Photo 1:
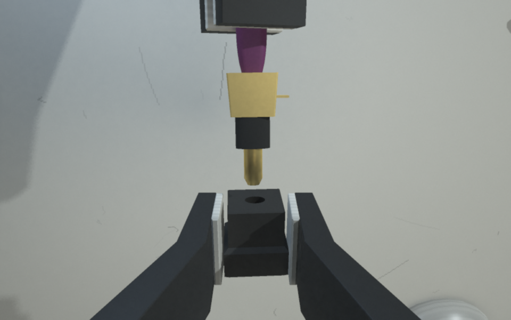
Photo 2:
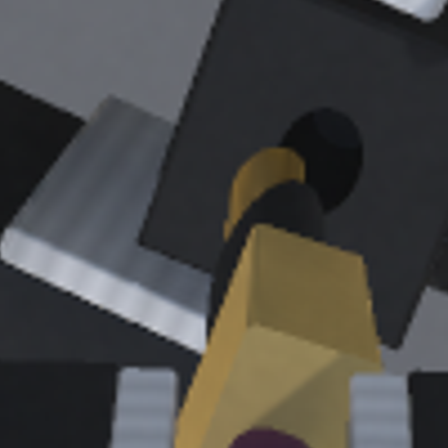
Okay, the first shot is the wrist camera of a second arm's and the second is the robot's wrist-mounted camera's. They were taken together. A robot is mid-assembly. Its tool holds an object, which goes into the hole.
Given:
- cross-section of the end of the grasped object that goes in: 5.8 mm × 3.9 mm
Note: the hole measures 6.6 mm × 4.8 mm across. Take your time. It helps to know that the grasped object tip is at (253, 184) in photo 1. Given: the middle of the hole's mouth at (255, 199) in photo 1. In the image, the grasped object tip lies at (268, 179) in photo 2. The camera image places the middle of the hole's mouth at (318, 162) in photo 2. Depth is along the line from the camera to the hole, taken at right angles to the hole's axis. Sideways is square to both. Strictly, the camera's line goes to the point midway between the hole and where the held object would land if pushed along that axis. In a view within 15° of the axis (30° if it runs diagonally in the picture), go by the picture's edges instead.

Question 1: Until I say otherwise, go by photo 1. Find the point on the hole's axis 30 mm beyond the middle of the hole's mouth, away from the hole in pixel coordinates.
(255, 109)
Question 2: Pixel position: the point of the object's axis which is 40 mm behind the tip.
(251, 52)
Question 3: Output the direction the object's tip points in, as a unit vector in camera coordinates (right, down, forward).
[0.01, 0.98, 0.20]
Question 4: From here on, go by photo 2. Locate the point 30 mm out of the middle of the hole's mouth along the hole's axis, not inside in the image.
(201, 374)
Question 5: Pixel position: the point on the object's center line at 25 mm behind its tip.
(262, 395)
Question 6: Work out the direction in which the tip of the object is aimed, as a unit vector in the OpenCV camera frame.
[0.00, -0.37, 0.93]
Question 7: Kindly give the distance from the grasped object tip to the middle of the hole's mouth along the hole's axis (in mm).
6.4 mm
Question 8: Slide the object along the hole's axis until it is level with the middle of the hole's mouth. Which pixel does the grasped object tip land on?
(291, 140)
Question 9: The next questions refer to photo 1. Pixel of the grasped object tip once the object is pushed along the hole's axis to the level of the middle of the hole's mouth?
(253, 202)
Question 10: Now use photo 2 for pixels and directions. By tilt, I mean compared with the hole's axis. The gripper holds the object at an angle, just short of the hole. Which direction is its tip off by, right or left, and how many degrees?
Left, 11 degrees
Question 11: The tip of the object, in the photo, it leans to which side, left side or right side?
left
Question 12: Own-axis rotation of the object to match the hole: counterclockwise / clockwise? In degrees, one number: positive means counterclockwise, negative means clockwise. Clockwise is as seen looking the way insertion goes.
0
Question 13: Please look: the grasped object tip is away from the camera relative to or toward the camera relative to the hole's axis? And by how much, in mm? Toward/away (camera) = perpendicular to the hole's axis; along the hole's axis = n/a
toward, 0.3 mm
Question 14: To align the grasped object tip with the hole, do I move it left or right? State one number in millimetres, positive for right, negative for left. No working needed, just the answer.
1.9
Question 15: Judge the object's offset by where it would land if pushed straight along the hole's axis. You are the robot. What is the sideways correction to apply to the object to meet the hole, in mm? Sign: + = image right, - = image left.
+1.9 mm
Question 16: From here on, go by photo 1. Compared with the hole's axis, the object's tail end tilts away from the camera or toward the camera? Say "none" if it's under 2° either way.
away
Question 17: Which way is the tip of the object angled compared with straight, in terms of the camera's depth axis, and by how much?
Toward the camera, 11°
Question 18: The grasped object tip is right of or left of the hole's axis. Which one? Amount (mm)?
left, 0.5 mm
